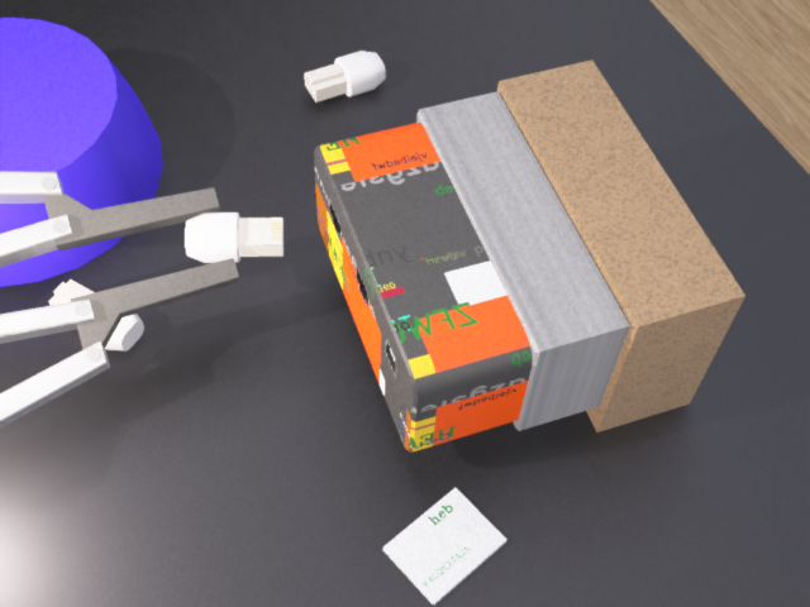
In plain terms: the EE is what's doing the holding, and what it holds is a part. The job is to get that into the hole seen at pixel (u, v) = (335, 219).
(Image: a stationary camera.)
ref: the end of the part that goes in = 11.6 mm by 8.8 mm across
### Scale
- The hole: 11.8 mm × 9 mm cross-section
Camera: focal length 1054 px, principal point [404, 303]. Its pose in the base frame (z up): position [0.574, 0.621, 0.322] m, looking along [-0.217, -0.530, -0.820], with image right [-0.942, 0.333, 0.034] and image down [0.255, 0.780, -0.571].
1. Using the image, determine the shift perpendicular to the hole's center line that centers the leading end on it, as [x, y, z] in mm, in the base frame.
[0.0, 7.6, 12.2]
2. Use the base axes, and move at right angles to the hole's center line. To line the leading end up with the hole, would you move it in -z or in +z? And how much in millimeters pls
+z, 12 mm
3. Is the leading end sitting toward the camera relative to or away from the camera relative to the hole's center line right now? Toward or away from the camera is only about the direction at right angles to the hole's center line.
Away
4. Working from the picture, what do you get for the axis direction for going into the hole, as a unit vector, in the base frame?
[-1.00, 0.00, 0.00]
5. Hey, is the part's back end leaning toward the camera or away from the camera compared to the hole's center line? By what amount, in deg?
Away, 9°
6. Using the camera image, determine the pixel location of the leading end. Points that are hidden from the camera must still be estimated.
[283, 236]
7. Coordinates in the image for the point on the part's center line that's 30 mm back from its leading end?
[195, 237]
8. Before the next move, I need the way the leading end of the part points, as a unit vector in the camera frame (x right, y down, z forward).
[1.00, -0.02, 0.09]
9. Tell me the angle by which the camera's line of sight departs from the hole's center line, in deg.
80°
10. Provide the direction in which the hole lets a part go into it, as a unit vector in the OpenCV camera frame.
[0.94, -0.25, 0.22]
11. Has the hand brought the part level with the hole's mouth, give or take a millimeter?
No
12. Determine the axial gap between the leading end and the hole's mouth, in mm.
17 mm
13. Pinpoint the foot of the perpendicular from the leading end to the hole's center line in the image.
[287, 230]
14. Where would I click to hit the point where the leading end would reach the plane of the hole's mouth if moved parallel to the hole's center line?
[329, 225]
